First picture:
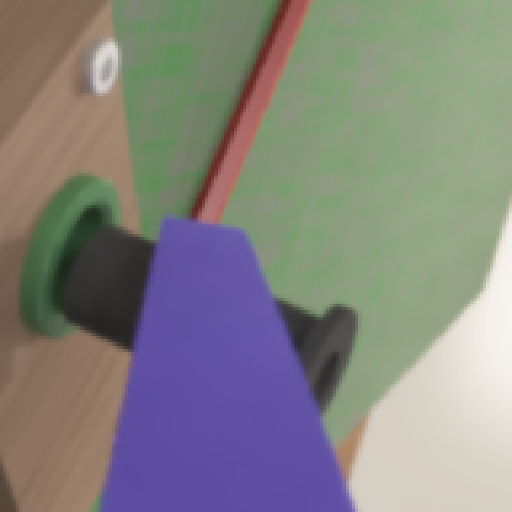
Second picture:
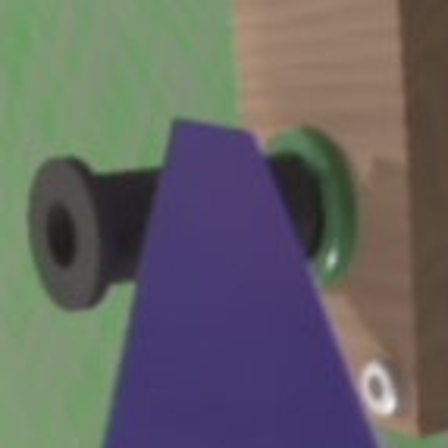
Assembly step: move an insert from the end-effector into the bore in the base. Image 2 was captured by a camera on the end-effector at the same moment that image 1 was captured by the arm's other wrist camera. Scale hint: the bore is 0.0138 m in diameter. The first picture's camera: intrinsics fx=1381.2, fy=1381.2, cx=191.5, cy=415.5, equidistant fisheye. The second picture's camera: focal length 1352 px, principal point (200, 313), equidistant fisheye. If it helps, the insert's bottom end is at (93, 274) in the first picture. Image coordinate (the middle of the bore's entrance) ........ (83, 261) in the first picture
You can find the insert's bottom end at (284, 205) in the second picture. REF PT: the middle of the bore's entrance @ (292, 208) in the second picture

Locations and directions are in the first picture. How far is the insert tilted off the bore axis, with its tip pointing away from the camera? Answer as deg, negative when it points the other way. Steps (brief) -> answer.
If it were straight, the insert would be seen about 69° from end-on
It's seen about 67° from end-on
Its rear end leans 69 - 67 = 2° towards the camera, so its tip points away from the camera
Answer: 2
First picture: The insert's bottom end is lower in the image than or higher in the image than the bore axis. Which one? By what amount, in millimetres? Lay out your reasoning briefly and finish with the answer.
Tip at (93, 274), bore at (83, 261)
Gap along the axis ≈ 1.7 mm
Pushed straight in, it lands at (80, 270)
Its miss has a component of 9.5 px down in the image
Scale that way ≈ 8.32 px/mm
Offset = 9.5 / 8.32 = 1.1 mm
Answer: lower, 1.1 mm
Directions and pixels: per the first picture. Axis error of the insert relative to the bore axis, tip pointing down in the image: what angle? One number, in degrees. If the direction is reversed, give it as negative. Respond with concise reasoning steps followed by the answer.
Tip at (93, 274)
30 mm back along its center line: (315, 377)
If it were straight, that would be at (325, 357)
The difference has a component of 22.4 px down in the image
At about 8.81 px/mm, that's 22.4 / 8.81 = 2.5 mm
Its rear end leans asin(2.5 / 30) = 5° that way, so its tip points up in the image
Answer: -5
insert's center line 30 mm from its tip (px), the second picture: (69, 234)
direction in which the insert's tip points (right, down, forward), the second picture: [0.84, -0.15, 0.52]
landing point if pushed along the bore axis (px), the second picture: (295, 204)
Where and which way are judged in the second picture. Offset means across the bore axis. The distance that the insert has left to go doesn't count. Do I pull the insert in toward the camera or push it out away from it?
Push it out away from the camera, 1.0 mm.
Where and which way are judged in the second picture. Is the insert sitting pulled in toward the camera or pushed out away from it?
Pulled in toward the camera, 1.0 mm.
